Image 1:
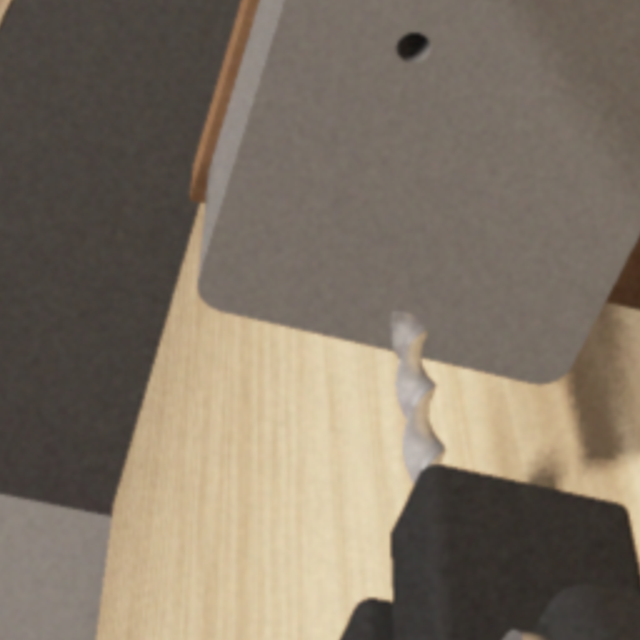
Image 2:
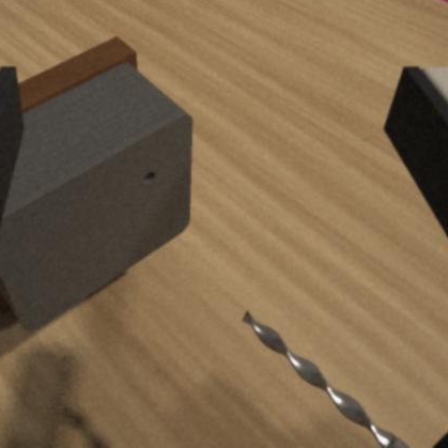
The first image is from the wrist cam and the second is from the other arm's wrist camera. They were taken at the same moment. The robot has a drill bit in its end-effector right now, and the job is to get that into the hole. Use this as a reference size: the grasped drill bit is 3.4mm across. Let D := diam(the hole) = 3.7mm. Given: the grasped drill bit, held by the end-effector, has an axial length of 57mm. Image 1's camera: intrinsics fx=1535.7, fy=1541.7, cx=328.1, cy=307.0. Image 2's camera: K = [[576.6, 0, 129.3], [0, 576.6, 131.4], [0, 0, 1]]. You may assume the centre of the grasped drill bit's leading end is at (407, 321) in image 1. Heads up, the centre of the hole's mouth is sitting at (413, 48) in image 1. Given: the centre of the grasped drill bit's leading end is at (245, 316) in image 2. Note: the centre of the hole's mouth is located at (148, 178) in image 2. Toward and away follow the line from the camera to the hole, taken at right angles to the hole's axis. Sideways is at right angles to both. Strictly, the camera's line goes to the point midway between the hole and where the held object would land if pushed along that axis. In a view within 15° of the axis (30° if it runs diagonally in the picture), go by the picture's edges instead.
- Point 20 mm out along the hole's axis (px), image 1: (423, 147)
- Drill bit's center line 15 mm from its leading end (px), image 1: (420, 420)
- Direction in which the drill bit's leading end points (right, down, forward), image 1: [-0.03, -0.52, 0.85]
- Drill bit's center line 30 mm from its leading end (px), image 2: (384, 438)
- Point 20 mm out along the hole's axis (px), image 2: (203, 233)
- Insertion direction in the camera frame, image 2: [-0.58, -0.56, 0.59]
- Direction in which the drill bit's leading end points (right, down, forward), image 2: [-0.67, -0.50, 0.55]
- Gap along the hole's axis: 39.6 mm
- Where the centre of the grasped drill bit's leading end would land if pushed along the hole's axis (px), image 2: (127, 189)
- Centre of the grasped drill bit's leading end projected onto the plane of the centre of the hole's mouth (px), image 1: (391, 95)
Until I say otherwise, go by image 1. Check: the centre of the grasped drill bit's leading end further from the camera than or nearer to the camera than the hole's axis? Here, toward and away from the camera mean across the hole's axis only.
Further
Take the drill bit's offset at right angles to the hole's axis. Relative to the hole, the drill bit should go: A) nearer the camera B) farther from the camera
A
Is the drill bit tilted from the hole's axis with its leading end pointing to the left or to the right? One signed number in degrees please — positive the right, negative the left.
-2
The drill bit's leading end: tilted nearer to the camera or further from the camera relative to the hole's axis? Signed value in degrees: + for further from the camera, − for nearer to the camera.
6
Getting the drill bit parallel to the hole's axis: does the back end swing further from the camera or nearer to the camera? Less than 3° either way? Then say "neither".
Further
